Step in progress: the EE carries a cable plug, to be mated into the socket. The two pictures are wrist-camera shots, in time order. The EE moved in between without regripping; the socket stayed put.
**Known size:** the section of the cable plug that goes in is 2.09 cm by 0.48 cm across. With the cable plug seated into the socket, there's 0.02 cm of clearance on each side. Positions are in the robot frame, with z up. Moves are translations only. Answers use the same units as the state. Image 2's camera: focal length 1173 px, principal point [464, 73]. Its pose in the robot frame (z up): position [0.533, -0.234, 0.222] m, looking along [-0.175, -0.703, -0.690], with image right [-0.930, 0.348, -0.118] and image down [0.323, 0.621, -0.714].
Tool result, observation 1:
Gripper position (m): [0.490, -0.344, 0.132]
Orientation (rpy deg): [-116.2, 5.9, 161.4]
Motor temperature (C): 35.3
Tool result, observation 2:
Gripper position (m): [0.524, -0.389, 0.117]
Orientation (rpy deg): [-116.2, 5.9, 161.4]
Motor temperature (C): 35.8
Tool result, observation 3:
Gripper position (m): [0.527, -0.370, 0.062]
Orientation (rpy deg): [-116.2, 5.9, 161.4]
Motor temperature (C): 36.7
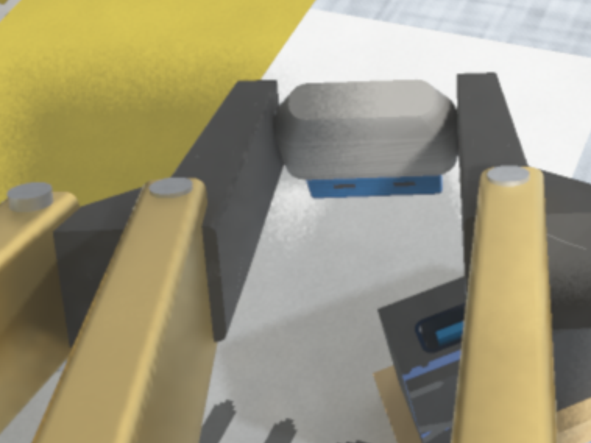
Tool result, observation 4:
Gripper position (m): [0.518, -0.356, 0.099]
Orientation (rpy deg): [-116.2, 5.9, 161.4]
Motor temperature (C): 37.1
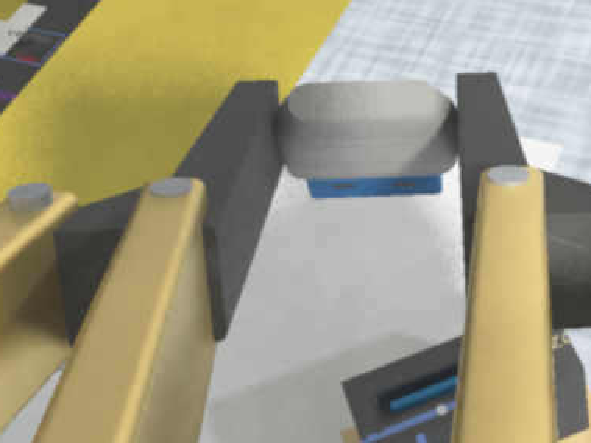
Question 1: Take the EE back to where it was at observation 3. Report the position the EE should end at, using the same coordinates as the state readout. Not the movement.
[0.527, -0.370, 0.062]
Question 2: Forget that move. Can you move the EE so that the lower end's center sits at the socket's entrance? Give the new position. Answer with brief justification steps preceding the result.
Now at [0.518, -0.356, 0.099]
Move by [0.000, 0.004, -0.055]
x: 0.518 + 0.000 = 0.518
y: -0.356 + 0.004 = -0.352
z: 0.099 - 0.055 = 0.044
=> [0.518, -0.352, 0.044]
